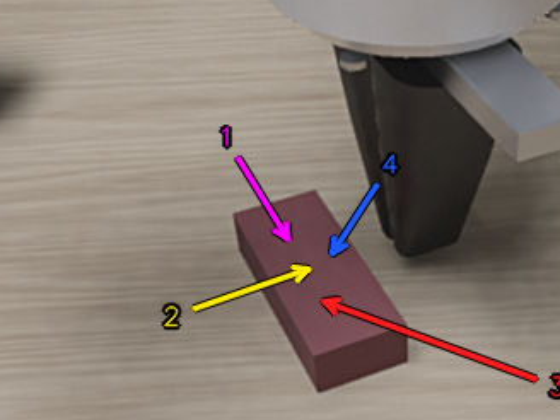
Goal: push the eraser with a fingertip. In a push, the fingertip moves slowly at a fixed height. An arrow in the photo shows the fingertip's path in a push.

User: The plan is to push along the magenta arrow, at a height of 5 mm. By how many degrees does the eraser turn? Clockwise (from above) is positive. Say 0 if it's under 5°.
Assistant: 0
